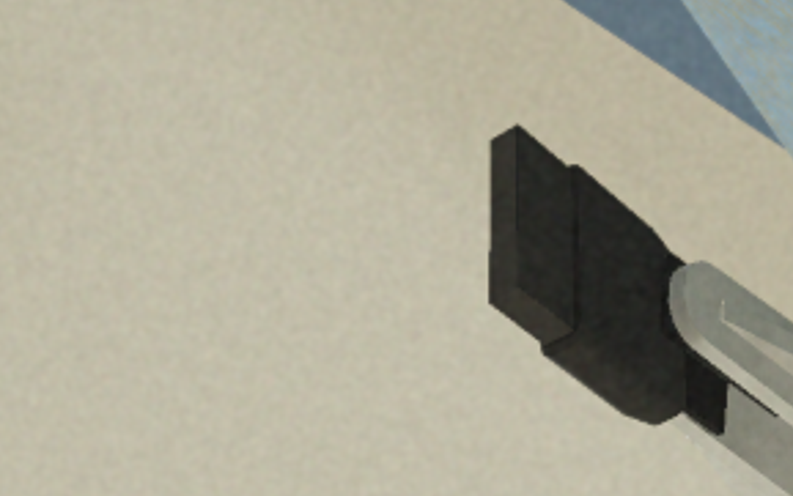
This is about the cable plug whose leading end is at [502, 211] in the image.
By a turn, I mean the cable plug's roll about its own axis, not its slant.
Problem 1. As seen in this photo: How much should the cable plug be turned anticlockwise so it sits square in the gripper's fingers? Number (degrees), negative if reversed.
-9

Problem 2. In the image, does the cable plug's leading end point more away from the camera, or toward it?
Toward

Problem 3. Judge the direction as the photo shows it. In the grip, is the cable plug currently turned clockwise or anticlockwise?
Anticlockwise

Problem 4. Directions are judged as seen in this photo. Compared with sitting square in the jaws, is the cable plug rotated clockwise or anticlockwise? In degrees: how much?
Anticlockwise, 9°

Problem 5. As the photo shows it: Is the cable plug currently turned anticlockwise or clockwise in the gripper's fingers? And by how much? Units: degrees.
Anticlockwise, 9°
